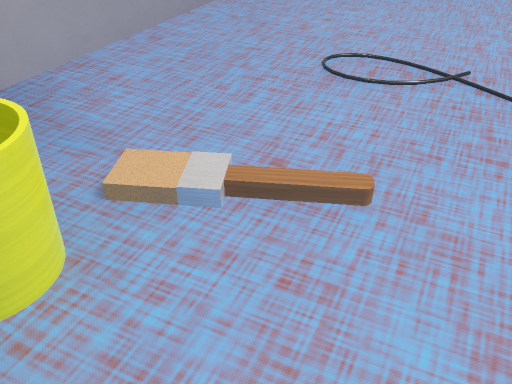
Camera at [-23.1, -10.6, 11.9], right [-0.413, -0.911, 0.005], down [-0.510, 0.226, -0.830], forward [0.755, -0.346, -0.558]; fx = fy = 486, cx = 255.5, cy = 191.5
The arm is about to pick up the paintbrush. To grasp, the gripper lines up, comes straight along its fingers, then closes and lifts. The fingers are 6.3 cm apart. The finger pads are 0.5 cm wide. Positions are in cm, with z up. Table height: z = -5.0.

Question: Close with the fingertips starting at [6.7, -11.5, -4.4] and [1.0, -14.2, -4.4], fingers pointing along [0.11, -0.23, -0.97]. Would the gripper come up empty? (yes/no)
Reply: yes
